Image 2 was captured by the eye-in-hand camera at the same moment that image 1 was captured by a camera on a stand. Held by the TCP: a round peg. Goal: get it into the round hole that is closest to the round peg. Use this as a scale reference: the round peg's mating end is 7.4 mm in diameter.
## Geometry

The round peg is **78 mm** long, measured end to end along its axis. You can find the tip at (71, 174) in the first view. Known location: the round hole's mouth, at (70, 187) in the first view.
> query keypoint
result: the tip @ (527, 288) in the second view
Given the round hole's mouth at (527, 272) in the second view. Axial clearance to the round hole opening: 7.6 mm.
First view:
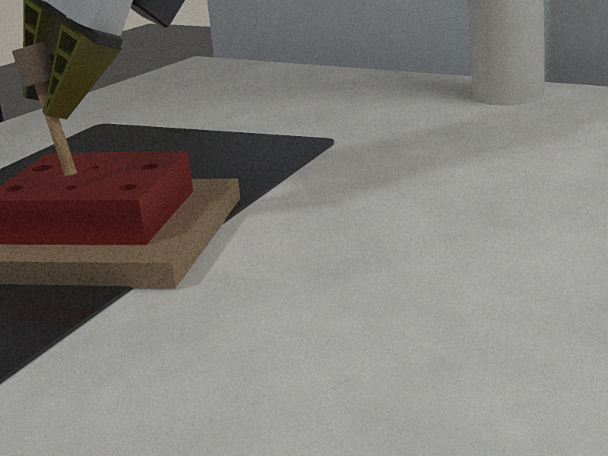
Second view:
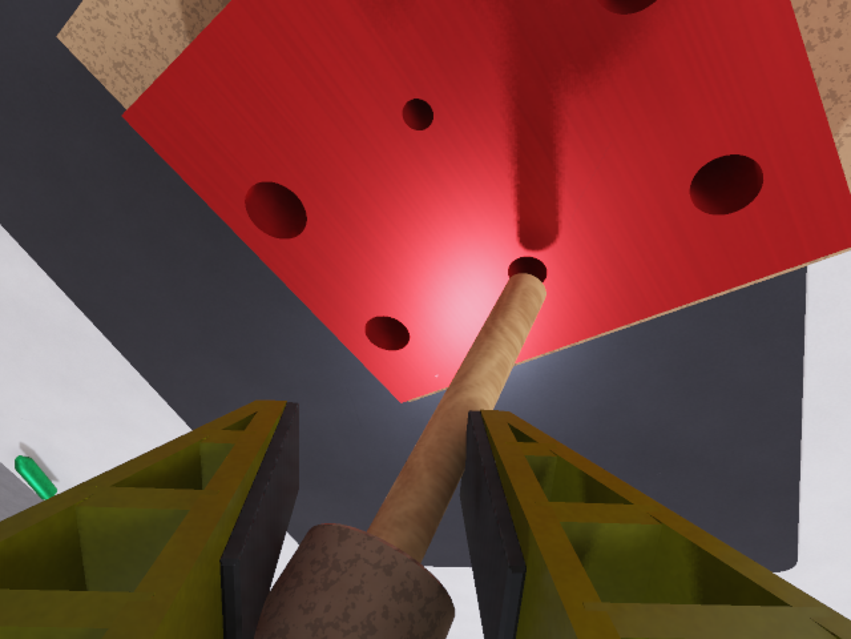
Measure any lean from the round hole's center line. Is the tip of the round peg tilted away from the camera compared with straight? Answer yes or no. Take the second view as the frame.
no
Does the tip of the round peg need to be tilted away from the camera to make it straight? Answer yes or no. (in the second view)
yes
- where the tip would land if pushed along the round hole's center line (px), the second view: (529, 264)
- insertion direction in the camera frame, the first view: [0.09, 0.92, 0.38]
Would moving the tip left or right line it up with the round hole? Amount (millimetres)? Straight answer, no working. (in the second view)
0.3 mm left
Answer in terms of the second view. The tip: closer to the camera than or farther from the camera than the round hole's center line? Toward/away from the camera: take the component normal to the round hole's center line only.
closer
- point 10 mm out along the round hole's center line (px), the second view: (523, 304)
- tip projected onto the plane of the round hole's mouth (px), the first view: (73, 186)
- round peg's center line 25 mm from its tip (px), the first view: (57, 134)
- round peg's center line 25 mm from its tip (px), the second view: (477, 383)
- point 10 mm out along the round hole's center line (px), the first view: (67, 171)
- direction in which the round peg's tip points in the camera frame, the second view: [0.42, -0.62, 0.66]
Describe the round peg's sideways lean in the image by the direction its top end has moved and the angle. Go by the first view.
Left, 8°
